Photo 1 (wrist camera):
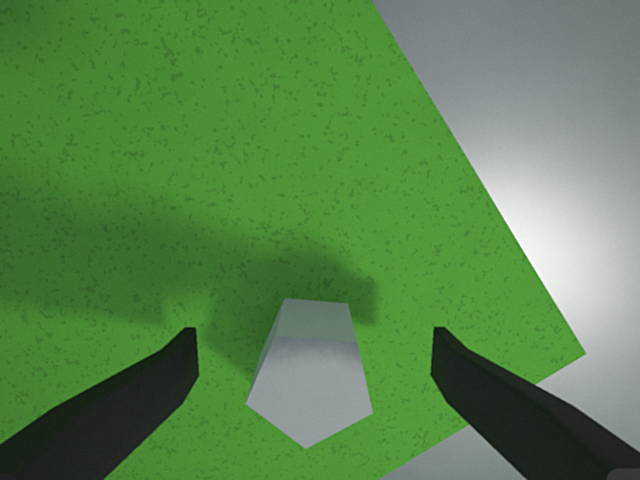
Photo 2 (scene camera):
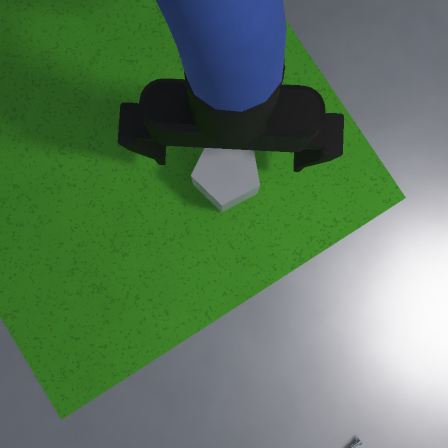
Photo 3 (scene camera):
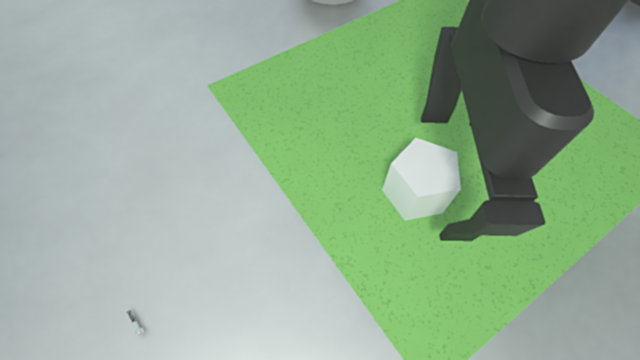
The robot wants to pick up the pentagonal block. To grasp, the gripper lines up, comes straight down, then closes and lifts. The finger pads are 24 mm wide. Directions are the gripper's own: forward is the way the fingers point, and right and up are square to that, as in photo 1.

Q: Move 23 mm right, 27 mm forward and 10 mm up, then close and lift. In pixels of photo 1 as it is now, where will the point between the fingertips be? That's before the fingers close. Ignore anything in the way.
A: [360, 307]

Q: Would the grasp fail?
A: Yes.

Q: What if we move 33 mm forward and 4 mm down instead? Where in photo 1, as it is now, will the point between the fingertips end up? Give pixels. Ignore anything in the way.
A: [315, 328]

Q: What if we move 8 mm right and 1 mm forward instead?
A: [333, 350]

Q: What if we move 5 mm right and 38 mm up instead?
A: [327, 269]

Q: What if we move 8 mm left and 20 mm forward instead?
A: [299, 331]

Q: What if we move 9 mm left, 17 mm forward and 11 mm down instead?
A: [297, 355]

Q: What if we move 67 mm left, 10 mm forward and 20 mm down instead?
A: [173, 380]

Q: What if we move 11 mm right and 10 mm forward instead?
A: [339, 341]
